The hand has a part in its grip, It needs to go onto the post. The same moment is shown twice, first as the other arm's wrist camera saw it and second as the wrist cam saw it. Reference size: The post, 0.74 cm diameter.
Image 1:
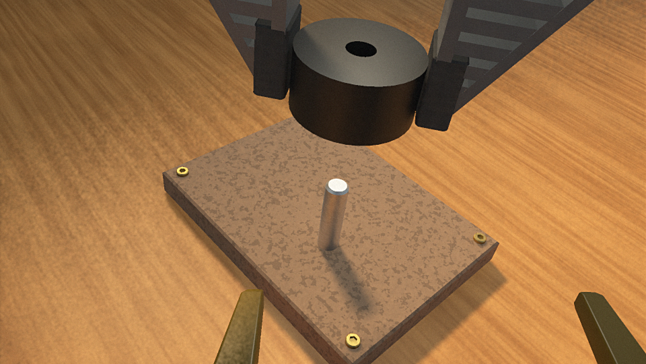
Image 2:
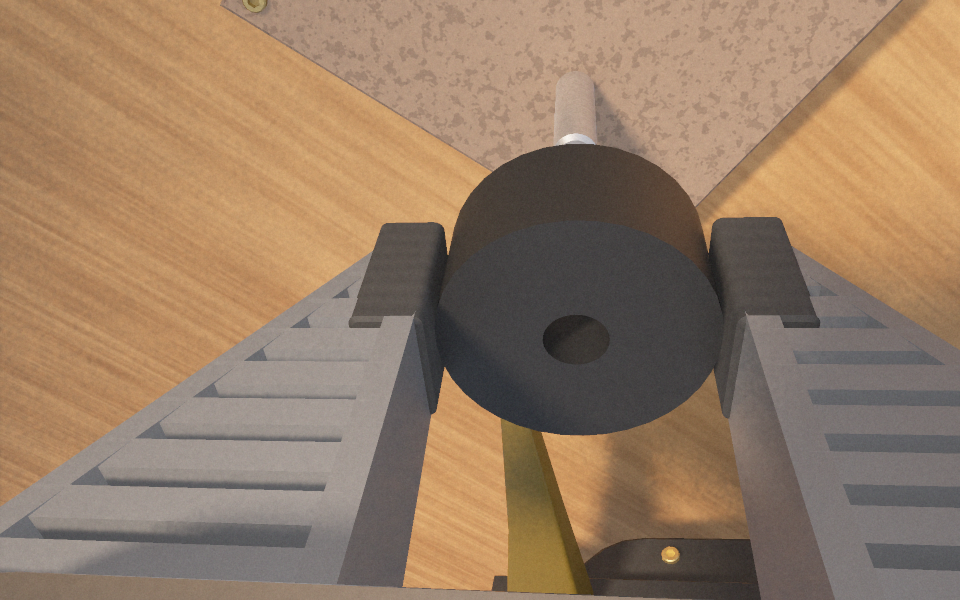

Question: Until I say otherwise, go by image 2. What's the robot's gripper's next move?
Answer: It's lined up and straight, so slide it straight on.

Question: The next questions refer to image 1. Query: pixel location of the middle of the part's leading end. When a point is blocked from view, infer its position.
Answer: (351, 107)

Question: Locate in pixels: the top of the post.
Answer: (337, 185)

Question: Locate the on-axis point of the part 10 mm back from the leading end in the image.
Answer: (356, 75)

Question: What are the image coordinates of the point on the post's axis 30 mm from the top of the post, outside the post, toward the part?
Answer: (351, 103)

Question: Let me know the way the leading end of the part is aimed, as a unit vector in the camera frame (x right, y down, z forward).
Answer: [-0.11, 0.73, 0.67]

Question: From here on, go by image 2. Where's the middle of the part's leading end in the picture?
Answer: (575, 254)

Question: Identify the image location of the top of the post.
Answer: (575, 156)

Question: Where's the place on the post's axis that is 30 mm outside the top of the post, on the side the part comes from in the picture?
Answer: (575, 261)

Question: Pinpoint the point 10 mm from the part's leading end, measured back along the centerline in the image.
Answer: (575, 300)

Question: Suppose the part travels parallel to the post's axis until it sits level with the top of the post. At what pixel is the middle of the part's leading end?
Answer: (575, 154)

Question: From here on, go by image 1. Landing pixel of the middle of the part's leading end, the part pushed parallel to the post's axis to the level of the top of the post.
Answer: (337, 184)
